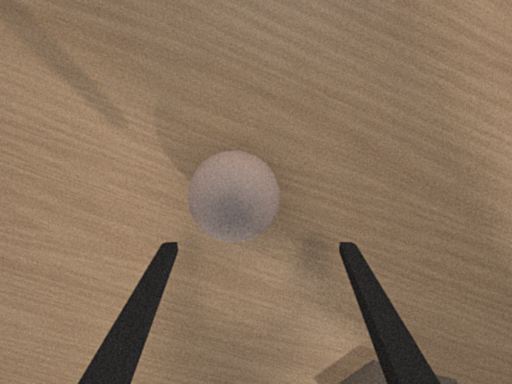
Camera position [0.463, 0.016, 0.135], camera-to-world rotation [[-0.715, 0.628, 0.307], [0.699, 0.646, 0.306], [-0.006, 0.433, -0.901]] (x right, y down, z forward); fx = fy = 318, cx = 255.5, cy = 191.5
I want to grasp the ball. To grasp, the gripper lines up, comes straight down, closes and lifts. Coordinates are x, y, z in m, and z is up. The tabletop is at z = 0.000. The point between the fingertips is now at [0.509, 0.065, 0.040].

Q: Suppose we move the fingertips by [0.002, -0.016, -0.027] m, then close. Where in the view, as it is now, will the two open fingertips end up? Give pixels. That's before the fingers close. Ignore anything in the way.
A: [160, 188] and [297, 188]

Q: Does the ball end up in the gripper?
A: Yes.
